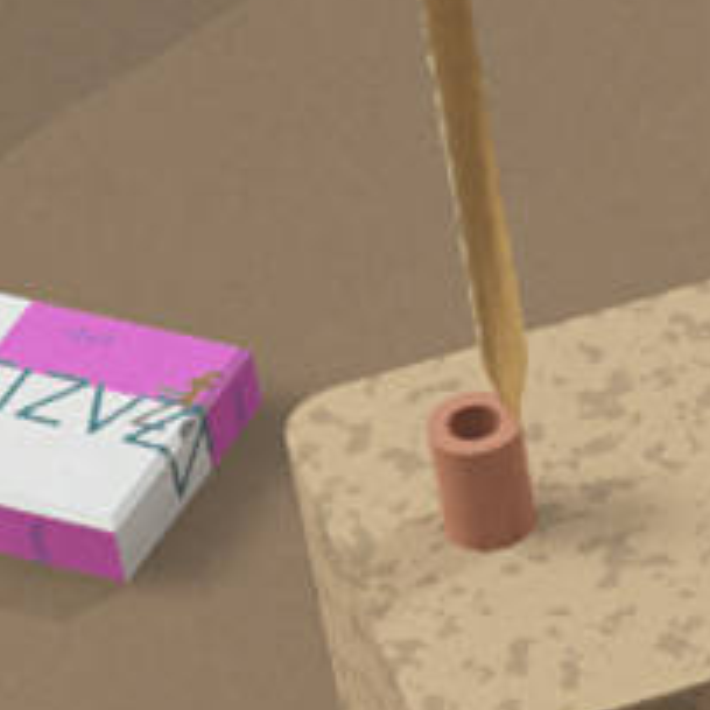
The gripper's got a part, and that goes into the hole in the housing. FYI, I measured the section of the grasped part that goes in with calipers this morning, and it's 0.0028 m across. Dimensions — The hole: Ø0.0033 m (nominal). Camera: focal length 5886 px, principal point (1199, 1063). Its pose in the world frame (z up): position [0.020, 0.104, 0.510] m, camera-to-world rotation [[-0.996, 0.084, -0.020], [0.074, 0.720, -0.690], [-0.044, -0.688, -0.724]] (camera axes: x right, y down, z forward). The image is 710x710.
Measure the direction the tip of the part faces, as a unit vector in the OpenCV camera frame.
[0.05, 0.72, 0.69]
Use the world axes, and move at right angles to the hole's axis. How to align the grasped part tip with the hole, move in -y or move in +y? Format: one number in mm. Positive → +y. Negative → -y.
-1.8
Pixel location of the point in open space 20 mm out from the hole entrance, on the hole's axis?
(427, 156)
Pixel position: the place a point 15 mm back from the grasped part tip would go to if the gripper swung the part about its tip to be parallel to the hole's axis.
(481, 220)
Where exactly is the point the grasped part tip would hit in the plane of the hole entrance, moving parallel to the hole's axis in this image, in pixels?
(517, 437)
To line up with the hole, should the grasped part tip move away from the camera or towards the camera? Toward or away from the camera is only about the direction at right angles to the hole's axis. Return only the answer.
away
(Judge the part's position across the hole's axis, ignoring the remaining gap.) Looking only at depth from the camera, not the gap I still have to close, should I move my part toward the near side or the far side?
Toward the far side.
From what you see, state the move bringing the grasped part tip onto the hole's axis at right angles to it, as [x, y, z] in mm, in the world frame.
[2.7, -1.8, 0.0]
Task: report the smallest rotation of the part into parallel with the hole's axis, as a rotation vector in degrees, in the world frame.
[-3, 0, 0]
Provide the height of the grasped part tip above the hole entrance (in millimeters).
1.4
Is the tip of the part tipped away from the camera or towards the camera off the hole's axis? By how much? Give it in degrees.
3° towards
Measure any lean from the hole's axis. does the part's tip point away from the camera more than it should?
no
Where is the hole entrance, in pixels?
(473, 422)
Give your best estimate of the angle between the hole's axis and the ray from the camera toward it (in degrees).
51
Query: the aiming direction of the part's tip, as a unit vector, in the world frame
[-0.01, 0.05, -1.00]
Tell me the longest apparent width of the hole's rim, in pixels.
56
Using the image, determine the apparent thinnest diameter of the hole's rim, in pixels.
35
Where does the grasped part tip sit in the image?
(514, 419)
